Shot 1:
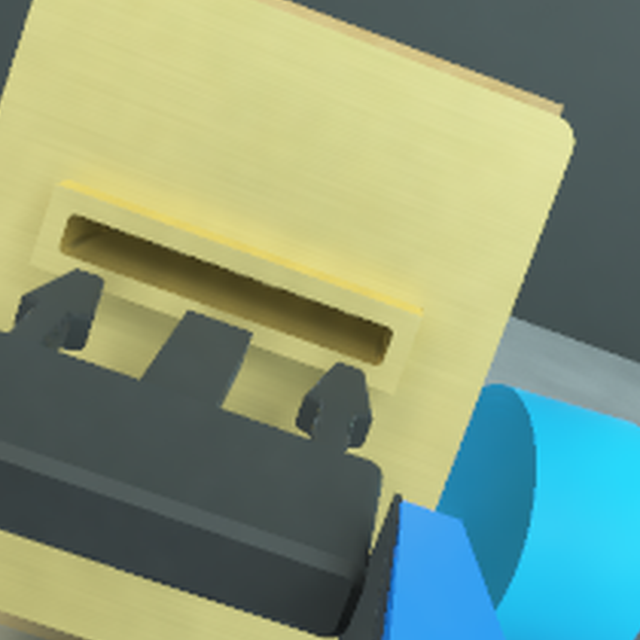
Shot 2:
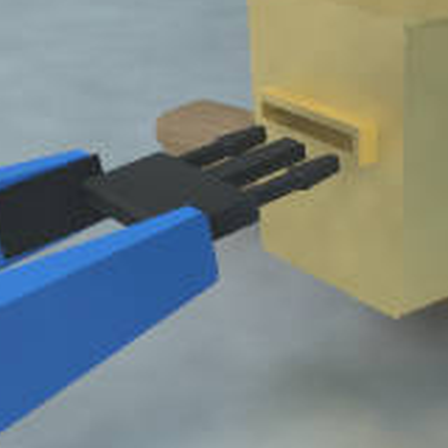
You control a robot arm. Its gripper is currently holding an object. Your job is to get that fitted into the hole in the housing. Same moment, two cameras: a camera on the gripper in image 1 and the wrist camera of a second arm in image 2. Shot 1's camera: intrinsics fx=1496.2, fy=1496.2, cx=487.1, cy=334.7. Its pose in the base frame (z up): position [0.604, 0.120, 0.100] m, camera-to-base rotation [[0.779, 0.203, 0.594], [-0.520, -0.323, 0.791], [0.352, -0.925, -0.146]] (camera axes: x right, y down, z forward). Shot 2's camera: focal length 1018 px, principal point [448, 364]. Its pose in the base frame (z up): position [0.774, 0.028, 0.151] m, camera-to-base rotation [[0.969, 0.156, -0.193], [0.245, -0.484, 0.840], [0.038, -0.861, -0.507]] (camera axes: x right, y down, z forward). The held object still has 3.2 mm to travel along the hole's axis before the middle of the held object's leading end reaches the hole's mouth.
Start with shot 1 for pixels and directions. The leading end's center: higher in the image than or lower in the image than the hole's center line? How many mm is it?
lower, 4.6 mm
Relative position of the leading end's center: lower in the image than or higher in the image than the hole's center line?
lower
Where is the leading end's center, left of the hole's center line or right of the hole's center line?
left
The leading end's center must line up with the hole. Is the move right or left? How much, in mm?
right, 1.0 mm
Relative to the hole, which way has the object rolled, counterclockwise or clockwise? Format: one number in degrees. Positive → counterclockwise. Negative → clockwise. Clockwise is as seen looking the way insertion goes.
0
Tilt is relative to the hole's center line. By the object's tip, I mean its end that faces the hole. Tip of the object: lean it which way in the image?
Left
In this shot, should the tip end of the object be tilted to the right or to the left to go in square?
It should be tilted to the left.
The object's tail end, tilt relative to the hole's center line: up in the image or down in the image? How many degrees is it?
down, 7 deg
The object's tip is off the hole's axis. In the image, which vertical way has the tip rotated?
Up
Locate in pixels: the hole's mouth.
[227, 291]
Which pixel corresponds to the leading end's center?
[215, 336]
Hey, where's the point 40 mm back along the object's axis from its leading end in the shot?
[132, 478]
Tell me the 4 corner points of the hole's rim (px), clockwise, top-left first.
[70, 211], [395, 329], [380, 368], [56, 252]
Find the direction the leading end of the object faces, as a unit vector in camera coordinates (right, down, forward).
[0.00, -0.29, 0.96]
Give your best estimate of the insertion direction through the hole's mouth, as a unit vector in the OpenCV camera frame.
[-0.04, -0.17, 0.98]
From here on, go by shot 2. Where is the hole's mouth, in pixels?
[305, 126]
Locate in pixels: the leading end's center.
[297, 147]
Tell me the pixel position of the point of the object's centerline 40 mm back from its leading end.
[163, 203]
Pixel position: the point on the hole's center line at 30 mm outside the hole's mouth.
[204, 150]
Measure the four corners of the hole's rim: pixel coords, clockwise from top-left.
[261, 100], [352, 135], [353, 154], [262, 117]
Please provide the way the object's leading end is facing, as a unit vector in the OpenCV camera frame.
[0.71, -0.45, 0.55]
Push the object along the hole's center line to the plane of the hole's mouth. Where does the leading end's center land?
[307, 144]
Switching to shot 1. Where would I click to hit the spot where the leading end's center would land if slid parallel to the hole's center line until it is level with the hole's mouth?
[219, 331]
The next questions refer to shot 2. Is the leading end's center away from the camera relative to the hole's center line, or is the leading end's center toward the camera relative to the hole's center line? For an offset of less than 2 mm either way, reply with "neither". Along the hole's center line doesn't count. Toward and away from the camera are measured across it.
neither
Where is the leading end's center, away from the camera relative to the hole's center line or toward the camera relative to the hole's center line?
away
